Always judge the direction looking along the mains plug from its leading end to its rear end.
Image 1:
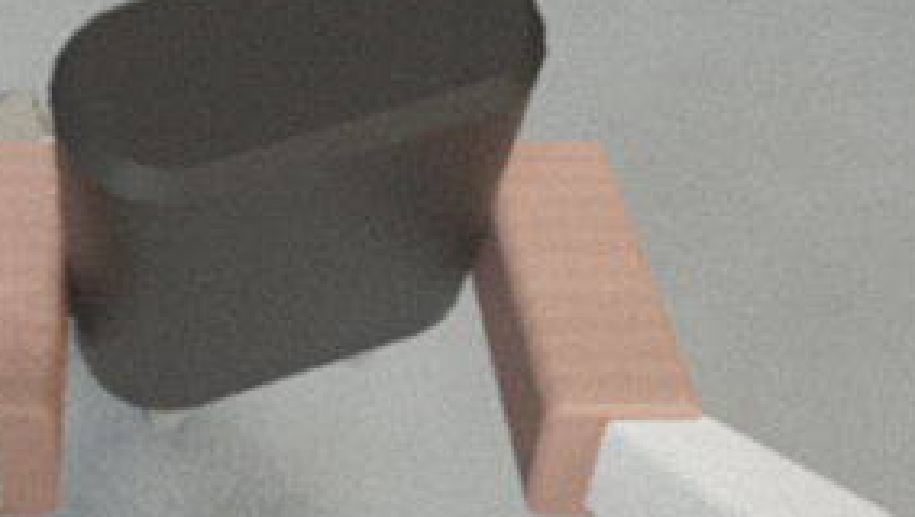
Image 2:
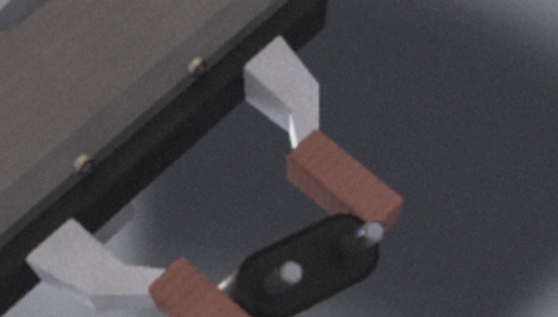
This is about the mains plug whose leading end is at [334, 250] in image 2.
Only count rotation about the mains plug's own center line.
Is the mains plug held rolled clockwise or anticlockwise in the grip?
Clockwise
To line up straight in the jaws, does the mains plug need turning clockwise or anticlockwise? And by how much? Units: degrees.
Anticlockwise, 18.4°
